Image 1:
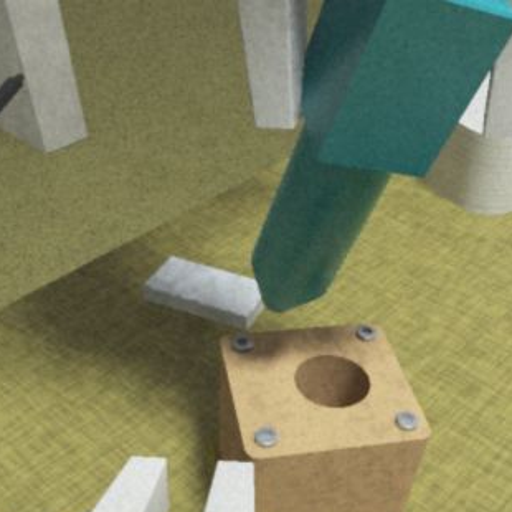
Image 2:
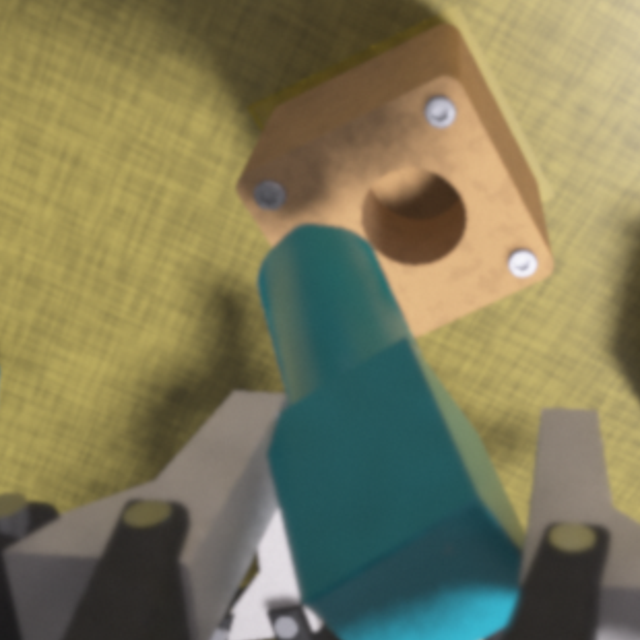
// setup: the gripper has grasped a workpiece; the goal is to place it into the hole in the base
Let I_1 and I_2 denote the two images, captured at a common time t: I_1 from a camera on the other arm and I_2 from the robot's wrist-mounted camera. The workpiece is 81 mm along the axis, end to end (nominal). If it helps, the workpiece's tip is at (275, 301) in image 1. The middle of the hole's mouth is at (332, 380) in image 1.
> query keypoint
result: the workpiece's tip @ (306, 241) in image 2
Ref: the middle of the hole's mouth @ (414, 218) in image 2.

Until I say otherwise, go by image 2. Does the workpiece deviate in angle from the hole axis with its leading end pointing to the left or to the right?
left

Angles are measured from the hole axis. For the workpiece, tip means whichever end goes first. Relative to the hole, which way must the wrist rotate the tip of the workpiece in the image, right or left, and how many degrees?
Right, 18 degrees

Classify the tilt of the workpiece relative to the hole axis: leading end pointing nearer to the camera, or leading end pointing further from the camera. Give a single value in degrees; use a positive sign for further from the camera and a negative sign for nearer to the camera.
-3

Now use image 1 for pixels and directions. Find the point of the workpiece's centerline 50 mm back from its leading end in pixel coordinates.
(356, 133)

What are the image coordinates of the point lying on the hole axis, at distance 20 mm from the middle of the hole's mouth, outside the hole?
(342, 320)

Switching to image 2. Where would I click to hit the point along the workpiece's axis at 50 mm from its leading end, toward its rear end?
(373, 425)

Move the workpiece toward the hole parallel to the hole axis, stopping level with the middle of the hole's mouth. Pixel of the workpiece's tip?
(319, 201)

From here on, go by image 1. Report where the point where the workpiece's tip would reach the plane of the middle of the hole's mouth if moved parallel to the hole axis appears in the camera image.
(271, 357)

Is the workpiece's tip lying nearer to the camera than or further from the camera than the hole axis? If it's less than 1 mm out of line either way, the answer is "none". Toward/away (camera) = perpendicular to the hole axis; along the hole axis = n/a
further

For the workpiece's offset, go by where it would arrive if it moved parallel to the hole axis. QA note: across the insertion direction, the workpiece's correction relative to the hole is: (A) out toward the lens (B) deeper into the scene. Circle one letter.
A

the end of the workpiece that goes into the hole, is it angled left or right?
left

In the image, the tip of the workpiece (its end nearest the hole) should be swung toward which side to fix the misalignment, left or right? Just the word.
right
